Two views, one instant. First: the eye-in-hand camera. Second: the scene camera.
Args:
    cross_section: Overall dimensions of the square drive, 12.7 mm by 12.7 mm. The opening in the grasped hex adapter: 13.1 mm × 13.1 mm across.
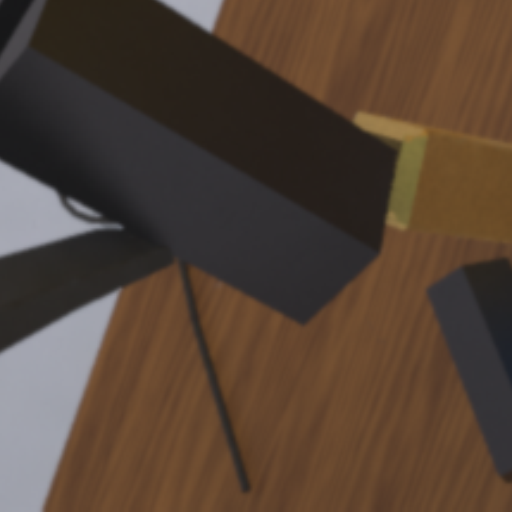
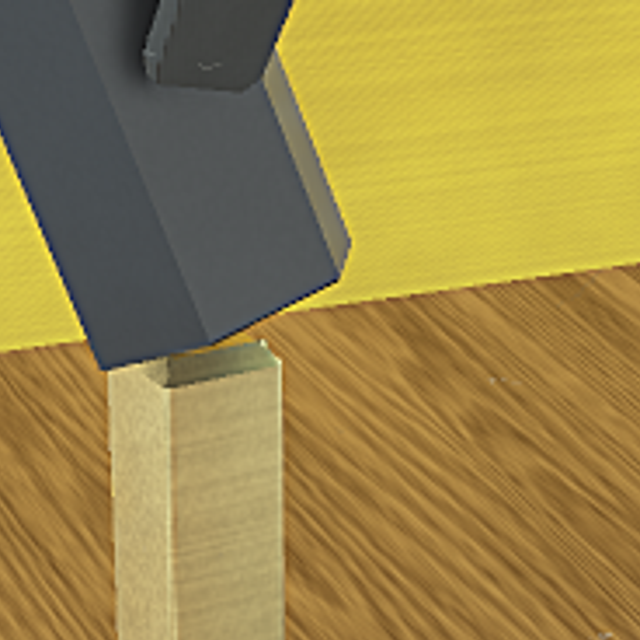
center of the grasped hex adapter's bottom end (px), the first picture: (326, 223)
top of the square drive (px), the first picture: (370, 167)
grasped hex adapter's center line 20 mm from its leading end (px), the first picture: (200, 149)
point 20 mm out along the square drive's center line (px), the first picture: (255, 147)
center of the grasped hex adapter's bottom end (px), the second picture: (228, 308)
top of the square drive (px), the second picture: (193, 335)
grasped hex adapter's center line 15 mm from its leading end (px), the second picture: (164, 152)
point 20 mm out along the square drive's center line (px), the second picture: (188, 123)
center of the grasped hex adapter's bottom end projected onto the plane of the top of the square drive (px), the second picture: (229, 362)
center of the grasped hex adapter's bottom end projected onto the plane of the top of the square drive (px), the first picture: (353, 226)
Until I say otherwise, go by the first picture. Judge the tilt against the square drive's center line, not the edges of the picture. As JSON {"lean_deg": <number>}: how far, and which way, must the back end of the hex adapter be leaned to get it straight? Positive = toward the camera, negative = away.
{"lean_deg": 13}
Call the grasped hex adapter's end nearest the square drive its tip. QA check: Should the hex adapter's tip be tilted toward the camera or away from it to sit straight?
The tip should be tilted 13° away from the camera.
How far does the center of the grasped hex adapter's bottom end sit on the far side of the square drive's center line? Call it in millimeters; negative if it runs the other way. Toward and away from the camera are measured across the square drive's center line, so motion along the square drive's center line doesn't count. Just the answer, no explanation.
1.6
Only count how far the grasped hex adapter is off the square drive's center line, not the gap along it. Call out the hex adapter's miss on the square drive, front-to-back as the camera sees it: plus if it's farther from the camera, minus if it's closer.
+1.6 mm
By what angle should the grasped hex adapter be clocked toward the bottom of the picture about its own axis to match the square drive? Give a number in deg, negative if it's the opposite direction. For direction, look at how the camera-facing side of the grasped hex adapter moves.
-4
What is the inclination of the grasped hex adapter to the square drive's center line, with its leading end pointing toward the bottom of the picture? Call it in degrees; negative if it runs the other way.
19
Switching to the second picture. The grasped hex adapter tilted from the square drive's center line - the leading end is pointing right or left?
right
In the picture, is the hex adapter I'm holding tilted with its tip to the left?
No
